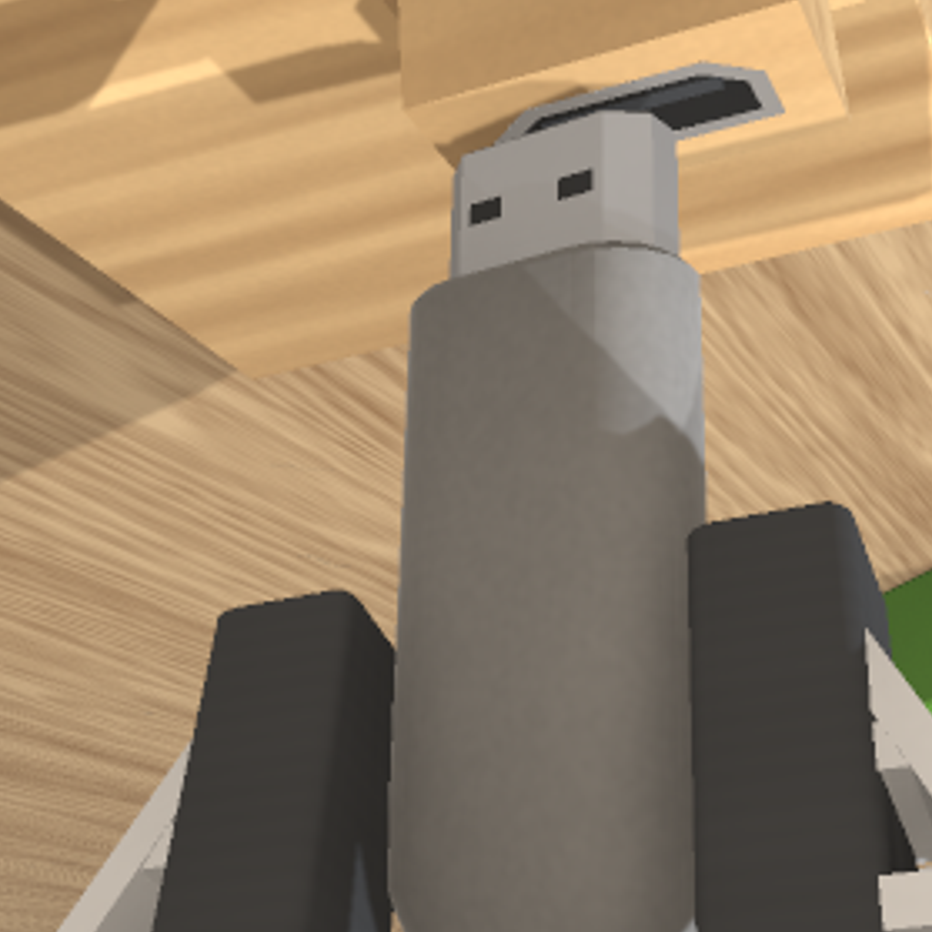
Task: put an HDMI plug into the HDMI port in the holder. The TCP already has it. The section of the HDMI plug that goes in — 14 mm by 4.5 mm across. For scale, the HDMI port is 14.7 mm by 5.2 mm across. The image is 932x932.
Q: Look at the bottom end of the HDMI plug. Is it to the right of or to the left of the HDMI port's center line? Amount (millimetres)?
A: 4.8 mm left
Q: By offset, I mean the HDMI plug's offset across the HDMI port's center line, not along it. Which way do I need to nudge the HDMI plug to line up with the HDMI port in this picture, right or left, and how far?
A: Right, 4.8 mm
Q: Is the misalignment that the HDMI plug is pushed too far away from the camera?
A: No
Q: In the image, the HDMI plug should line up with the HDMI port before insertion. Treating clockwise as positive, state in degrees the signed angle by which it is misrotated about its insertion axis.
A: -13.9°
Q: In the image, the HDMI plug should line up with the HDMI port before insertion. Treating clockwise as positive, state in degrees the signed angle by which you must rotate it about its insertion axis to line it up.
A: +13.9°
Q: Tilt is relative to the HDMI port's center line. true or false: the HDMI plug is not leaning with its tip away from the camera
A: true
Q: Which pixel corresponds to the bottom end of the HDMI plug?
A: (553, 145)
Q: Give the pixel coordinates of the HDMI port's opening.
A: (632, 117)
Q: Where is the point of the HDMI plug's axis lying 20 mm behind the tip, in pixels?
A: (550, 477)
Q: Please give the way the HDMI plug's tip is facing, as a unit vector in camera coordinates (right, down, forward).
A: [0.01, -0.92, 0.39]
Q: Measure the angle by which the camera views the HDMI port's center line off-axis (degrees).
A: 57.4
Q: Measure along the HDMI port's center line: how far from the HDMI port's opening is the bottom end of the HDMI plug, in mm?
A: 2.2 mm
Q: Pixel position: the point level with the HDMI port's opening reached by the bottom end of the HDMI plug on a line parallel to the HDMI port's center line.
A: (550, 113)
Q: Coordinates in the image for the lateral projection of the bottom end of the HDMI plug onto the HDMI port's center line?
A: (635, 150)
